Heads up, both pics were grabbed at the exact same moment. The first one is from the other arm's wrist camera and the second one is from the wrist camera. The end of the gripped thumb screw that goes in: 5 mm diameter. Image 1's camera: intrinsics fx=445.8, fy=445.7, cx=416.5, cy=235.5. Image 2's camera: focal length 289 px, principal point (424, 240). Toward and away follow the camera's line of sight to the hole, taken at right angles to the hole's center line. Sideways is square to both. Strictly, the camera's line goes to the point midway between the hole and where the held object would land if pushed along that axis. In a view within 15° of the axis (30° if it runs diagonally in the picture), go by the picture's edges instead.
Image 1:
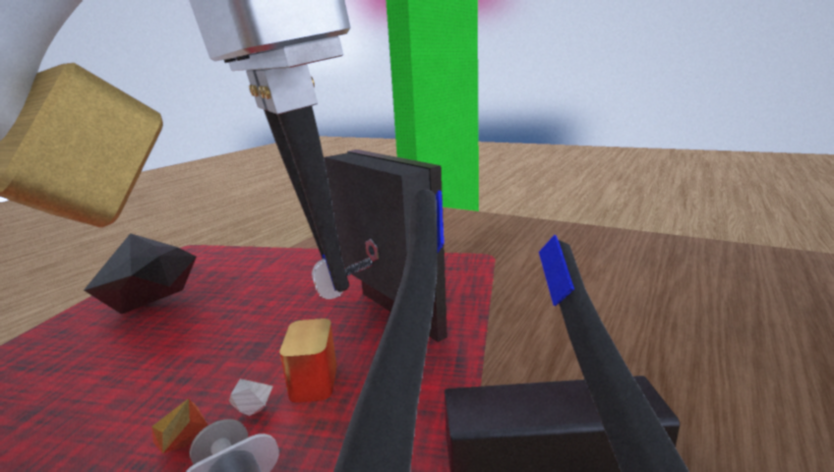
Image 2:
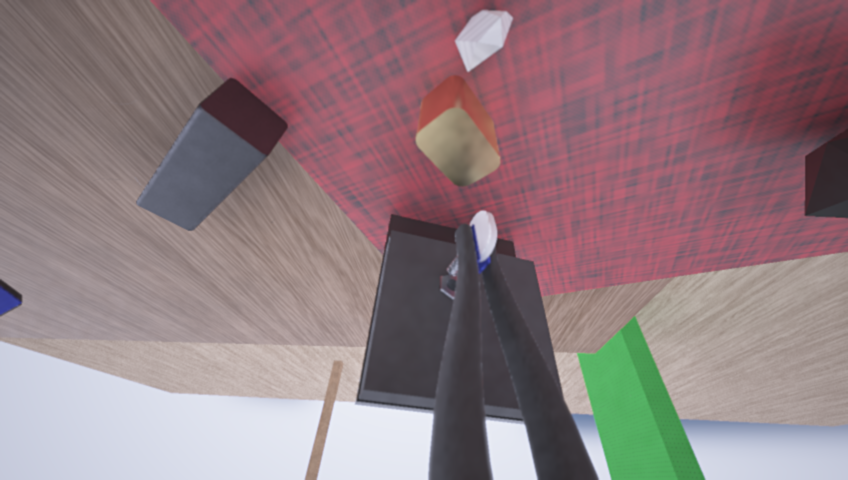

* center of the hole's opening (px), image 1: (371, 250)
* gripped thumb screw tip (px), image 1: (370, 261)
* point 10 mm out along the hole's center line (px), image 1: (355, 255)
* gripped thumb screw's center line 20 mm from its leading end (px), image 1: (335, 276)
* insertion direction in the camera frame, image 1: [0.78, -0.26, 0.57]
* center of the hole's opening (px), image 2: (453, 284)
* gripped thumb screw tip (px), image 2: (452, 271)
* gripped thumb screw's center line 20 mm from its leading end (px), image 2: (475, 241)
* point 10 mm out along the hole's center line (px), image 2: (461, 273)
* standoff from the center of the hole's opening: 2 mm
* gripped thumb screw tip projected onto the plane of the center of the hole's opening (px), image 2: (450, 273)
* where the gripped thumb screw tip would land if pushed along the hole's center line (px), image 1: (373, 260)

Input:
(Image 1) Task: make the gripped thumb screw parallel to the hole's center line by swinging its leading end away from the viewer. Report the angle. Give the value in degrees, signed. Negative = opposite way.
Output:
12

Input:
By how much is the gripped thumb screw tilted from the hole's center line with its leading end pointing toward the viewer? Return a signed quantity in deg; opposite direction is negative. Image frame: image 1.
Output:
12

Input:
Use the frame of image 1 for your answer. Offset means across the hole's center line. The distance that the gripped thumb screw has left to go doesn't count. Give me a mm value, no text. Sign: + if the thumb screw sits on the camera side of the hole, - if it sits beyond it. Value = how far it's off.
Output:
-1

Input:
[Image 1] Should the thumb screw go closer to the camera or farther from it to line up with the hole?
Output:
Closer

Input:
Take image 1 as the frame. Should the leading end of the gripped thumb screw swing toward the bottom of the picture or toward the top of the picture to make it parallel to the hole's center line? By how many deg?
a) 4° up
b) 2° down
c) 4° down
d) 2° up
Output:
c

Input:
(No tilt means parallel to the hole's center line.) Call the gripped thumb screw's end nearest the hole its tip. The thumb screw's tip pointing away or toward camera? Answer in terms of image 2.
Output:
toward

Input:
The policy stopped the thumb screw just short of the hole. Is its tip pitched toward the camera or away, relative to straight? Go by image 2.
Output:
Its tip is pitched toward the camera.

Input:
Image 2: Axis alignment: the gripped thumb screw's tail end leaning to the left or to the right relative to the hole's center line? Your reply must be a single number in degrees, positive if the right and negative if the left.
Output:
4
